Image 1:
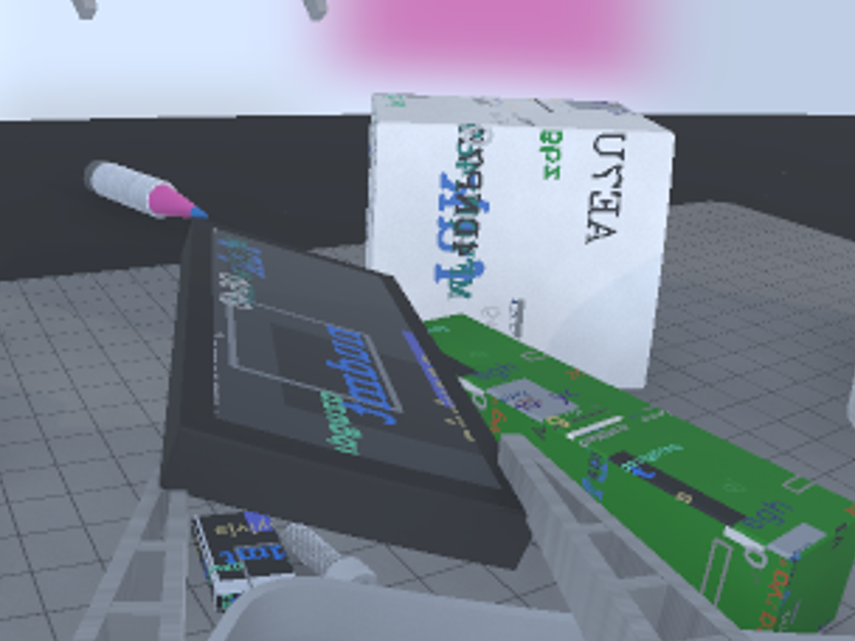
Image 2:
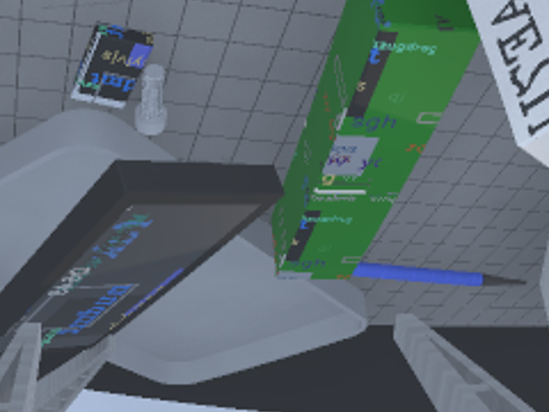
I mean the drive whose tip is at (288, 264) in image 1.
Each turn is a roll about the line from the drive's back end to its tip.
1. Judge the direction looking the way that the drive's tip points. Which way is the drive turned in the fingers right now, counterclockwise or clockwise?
clockwise
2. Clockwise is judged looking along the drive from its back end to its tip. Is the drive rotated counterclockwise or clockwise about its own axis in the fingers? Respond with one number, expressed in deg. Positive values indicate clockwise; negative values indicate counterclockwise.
17
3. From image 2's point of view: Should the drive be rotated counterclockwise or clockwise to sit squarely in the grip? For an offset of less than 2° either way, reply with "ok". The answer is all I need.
clockwise
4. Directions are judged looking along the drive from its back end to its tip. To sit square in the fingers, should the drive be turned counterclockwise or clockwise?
counterclockwise
